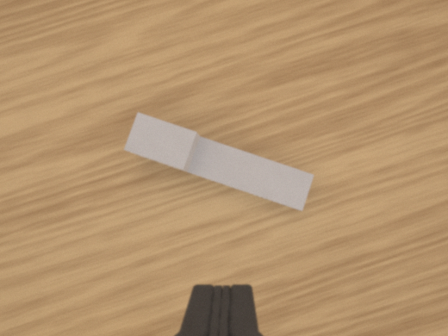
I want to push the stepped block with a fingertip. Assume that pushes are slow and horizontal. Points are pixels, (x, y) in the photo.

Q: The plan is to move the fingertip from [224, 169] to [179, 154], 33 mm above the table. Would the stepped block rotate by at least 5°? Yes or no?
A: No
